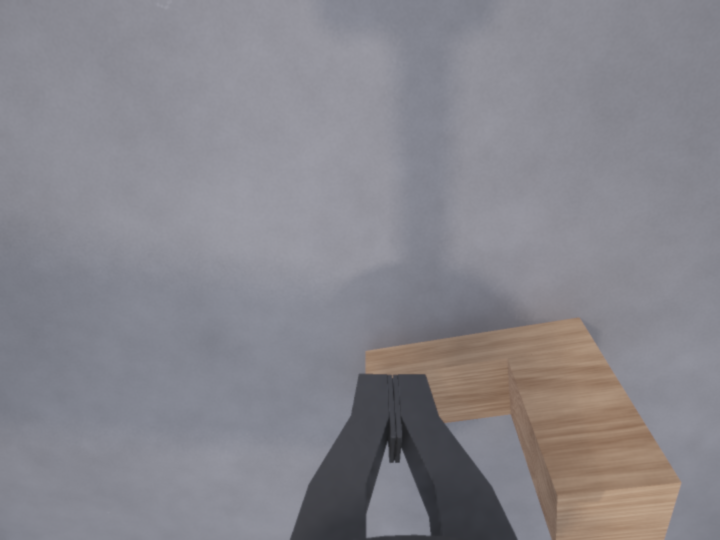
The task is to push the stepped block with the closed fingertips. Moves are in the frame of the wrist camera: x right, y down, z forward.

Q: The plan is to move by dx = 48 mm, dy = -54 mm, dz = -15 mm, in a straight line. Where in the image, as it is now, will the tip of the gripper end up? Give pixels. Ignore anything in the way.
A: [567, 208]

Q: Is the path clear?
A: Yes

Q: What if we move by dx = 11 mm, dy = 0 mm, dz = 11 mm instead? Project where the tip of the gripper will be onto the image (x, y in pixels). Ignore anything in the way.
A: [421, 378]

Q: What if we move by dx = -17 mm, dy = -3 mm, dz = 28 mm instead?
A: [342, 359]
